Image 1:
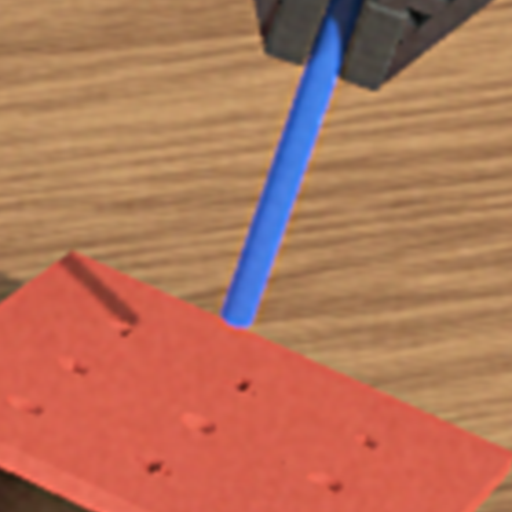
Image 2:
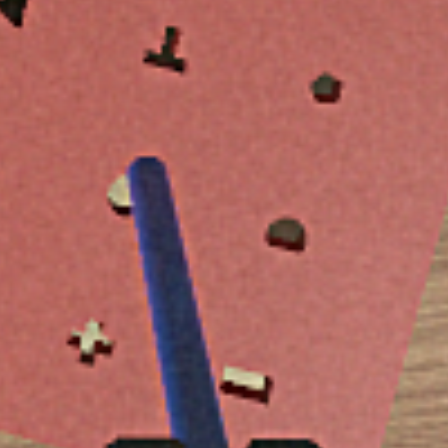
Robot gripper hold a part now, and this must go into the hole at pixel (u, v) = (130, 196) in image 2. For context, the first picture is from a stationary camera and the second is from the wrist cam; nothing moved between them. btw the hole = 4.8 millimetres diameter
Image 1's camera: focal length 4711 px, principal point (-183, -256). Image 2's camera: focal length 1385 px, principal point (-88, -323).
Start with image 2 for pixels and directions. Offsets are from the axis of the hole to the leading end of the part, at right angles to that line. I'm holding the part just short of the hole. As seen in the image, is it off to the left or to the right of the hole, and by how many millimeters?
To the right, 2.4 mm
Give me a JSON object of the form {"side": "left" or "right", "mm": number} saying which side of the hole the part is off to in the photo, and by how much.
{"side": "right", "mm": 2.4}
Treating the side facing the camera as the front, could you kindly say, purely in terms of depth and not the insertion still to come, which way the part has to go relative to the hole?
Toward the back
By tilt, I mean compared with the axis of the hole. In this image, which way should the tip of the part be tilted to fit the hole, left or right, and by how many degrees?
Left, 4 degrees
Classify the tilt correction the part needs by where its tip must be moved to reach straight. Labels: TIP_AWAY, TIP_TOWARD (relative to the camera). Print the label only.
TIP_AWAY
